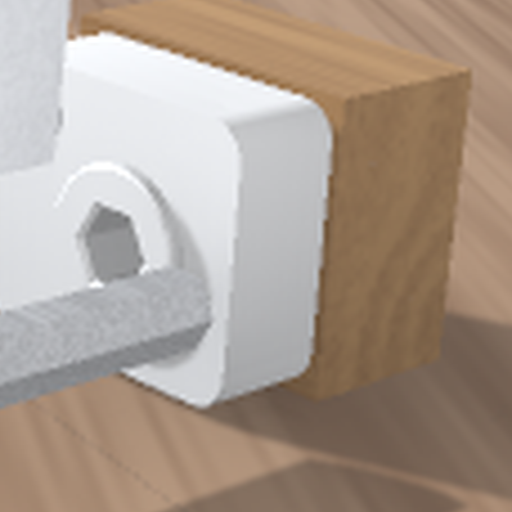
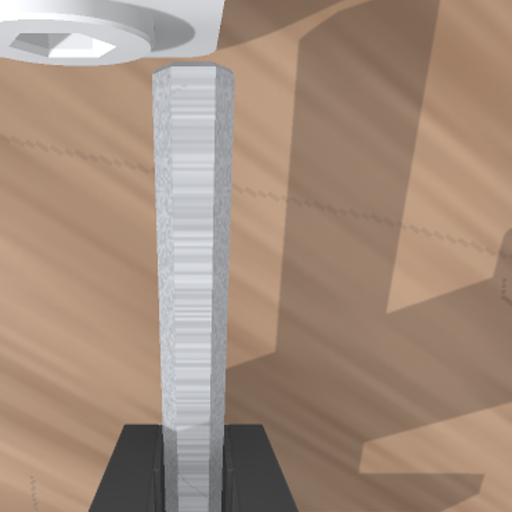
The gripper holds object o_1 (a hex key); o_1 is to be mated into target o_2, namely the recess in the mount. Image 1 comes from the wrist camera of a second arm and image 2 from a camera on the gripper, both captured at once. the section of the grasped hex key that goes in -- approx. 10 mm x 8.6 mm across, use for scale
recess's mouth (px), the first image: (109, 251)
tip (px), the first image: (186, 306)
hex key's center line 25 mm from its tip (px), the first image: (23, 353)
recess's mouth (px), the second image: (62, 46)
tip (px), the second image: (193, 68)
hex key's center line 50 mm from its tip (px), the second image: (193, 434)
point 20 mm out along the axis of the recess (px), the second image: (79, 230)
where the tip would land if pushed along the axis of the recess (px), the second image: (193, 50)
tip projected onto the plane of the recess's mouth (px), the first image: (197, 303)
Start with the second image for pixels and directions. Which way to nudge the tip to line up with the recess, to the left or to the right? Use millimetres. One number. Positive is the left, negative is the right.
15
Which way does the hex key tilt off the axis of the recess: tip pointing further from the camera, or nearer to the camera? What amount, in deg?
0 deg
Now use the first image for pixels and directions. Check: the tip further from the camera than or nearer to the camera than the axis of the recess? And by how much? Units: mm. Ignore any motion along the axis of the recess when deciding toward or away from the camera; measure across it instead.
nearer, 12 mm
